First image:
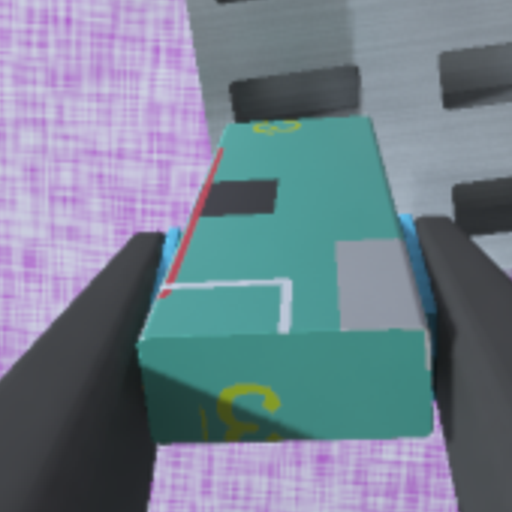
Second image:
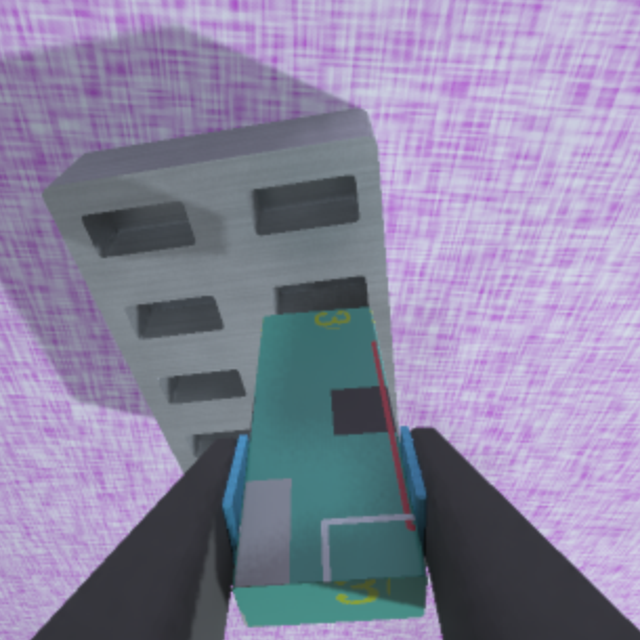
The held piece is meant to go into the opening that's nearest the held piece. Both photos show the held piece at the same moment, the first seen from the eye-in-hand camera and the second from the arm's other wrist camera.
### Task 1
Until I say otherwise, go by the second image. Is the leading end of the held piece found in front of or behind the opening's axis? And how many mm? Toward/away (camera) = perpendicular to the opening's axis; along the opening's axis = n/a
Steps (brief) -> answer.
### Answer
The second image: tip at [318, 330], opening at [320, 299]
The first image: tip at [299, 150], opening at [297, 101]
Let g be the gap along the axis, d the offset away from the second image's camera, and s the offset to the right in the second image
s ≈ -0.5 mm
In the second image it looks 8.6 mm out along the axis: 0.56 g + 0.83 d = 8.6
In the first image it looks 9.9 mm out along the axis: 0.22 g - 0.98 d - 0.01 s = 9.9
Solving: g = 22.8 mm, d = -5.0 mm
Answer: 5.0 mm in front
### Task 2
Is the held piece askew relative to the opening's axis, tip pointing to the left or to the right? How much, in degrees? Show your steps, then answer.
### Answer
Tip at [318, 330]
50 mm back along its center line: [325, 476]
If it were straight, that would be at [319, 482]
The difference has a component of 6.4 px to the right
At about 5.04 px/mm, that's 6.4 / 5.04 = 1.3 mm
Its rear end leans asin(1.3 / 50) = 1° that way, so its tip points to the left
Answer: 1° left
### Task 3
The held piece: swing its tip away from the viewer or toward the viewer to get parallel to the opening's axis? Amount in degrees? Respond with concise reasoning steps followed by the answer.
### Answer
Tip at [318, 330]
50 mm back along its center line: [325, 476]
If it were straight, that would be at [319, 482]
The difference has a component of 6.5 px toward the viewer
At about 3.07 px/mm, that's 6.5 / 3.07 = 2.1 mm
Its rear end leans asin(2.1 / 50) = 2° that way, so its tip points away from the viewer
Answer: 2° toward
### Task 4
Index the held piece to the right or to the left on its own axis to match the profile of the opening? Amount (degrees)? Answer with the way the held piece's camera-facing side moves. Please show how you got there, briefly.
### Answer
Across its tip, its midline runs from [265, 335] to [372, 326]
Matched to the opening, that would run from [266, 338] to [371, 323]
So it's rolled about 4° to the right
Answer: 4° left
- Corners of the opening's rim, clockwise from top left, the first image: [227, 81], [359, 63], [366, 121], [237, 139]
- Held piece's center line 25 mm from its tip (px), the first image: [297, 198]
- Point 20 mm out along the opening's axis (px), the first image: [297, 123]
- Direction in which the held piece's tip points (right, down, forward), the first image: [0.06, -0.25, 0.97]
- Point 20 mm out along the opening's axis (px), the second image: [320, 338]
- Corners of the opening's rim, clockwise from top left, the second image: [268, 287], [365, 275], [369, 311], [277, 323]
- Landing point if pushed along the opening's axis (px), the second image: [318, 286]
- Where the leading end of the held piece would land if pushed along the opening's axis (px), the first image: [299, 122]
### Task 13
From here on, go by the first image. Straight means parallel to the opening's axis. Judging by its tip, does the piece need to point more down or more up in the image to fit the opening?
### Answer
down
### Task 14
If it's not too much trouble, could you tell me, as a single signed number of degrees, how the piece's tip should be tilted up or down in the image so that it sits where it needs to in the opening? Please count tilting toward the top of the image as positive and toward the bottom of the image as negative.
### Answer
-2°
